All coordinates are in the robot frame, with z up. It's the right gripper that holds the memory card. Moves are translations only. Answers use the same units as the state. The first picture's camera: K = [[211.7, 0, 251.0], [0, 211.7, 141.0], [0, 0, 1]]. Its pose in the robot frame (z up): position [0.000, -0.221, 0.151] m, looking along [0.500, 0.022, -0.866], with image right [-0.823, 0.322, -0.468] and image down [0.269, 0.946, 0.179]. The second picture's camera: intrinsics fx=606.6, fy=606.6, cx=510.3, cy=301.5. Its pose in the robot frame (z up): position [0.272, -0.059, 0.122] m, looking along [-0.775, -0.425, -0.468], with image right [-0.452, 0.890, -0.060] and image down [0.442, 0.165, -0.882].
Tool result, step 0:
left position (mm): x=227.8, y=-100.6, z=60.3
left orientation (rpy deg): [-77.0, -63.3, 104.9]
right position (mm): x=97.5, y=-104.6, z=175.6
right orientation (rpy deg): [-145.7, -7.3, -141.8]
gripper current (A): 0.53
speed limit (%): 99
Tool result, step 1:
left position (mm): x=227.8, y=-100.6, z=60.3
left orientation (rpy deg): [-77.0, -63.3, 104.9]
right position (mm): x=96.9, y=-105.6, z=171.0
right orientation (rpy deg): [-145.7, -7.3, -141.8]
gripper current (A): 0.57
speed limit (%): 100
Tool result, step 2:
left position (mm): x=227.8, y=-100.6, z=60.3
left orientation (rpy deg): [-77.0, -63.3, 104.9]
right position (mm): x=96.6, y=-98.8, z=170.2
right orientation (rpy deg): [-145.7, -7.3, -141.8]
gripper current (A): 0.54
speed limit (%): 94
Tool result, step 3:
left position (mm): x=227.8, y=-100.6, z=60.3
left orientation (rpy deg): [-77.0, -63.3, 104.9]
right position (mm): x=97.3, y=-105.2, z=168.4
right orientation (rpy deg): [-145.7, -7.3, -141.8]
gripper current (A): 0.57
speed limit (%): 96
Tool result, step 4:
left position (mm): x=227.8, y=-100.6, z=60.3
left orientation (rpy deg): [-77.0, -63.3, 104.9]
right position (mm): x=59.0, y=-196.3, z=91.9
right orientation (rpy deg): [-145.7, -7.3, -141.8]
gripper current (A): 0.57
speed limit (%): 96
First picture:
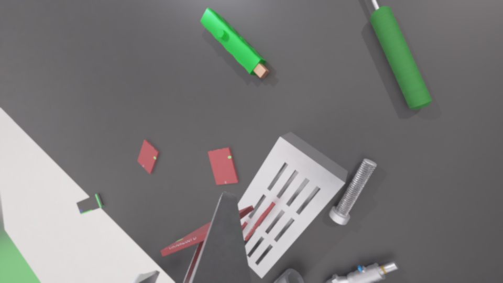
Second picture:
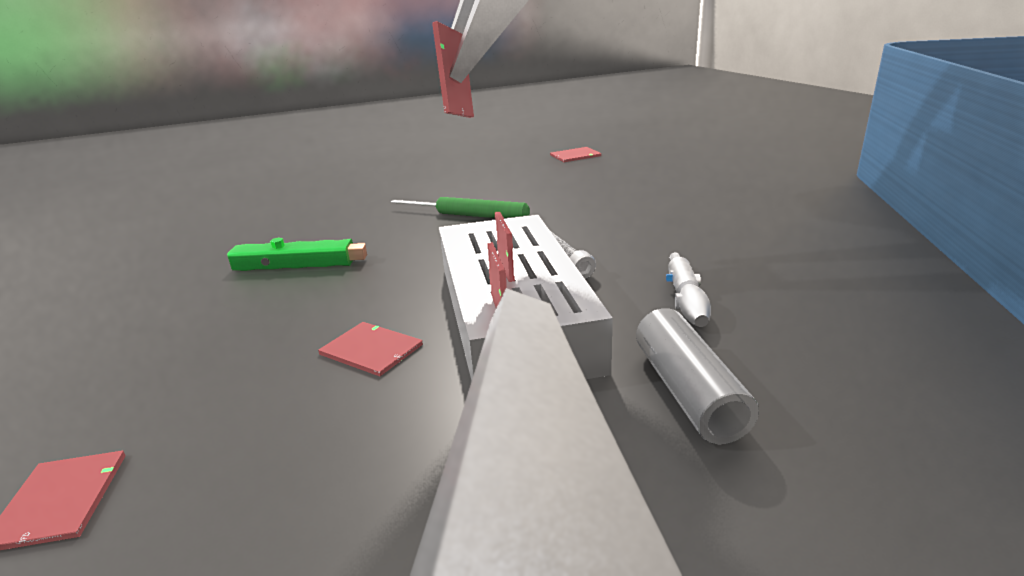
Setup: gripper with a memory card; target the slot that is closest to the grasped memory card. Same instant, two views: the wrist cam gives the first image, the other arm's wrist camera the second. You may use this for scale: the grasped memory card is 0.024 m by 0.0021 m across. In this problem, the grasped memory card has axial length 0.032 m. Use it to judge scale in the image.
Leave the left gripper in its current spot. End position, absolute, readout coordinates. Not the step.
x=227.8, y=-100.6, z=60.3
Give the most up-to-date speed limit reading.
96%
